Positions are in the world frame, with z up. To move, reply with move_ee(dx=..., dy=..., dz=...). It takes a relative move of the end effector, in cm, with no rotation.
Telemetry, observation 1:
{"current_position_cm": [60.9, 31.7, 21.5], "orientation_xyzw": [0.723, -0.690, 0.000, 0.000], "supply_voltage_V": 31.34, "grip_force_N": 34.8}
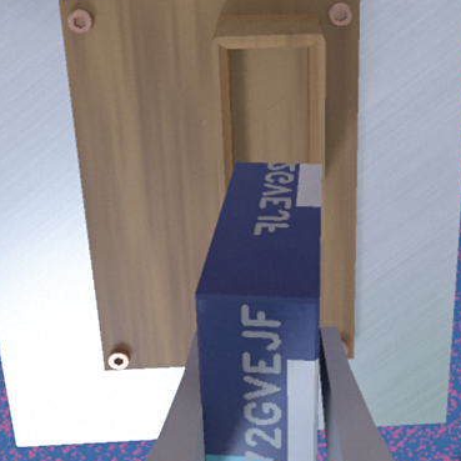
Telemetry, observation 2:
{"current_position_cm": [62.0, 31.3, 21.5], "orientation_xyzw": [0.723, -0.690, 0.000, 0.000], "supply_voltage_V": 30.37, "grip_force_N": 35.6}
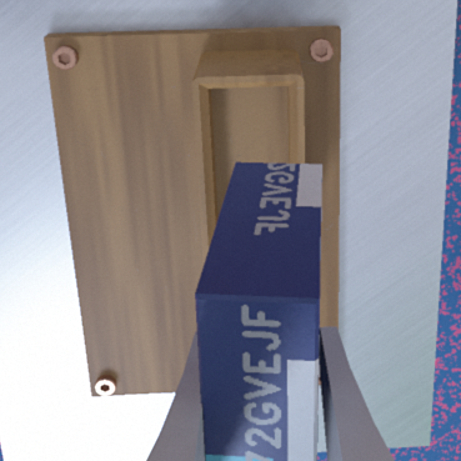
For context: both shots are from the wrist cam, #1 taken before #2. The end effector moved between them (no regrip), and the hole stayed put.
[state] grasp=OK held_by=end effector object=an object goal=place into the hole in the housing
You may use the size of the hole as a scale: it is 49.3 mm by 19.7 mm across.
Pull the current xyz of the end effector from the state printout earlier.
[62.0, 31.3, 21.5]

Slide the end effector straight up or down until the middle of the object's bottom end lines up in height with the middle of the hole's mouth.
move_ee(dx=0.0, dy=0.0, dz=-4.5)

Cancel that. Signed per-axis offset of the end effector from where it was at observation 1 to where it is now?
[1.1, -0.4, 0.0]

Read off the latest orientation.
[0.723, -0.690, 0.000, 0.000]
